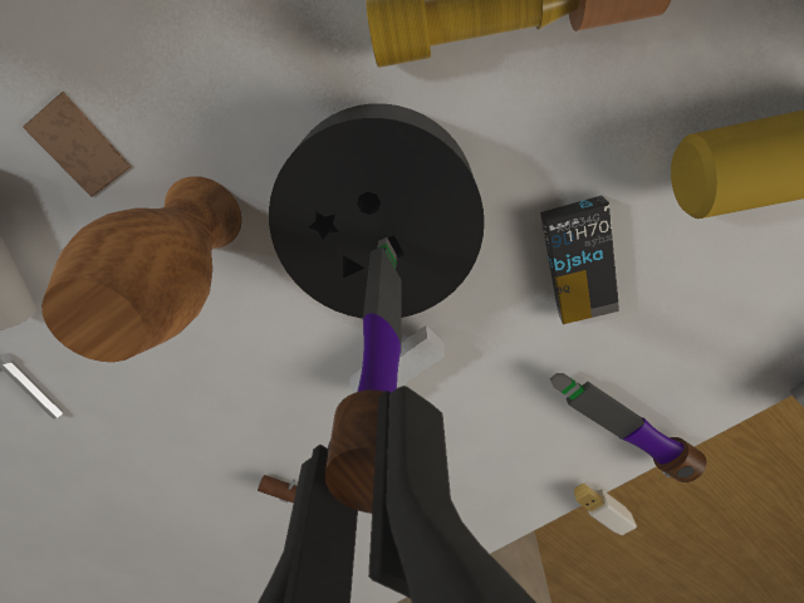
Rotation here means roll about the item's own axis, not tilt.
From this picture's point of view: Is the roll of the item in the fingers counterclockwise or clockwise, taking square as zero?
clockwise
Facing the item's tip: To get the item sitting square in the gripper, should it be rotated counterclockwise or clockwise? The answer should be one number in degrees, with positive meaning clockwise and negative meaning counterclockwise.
21
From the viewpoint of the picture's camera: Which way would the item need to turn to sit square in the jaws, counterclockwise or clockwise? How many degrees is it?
21° counterclockwise
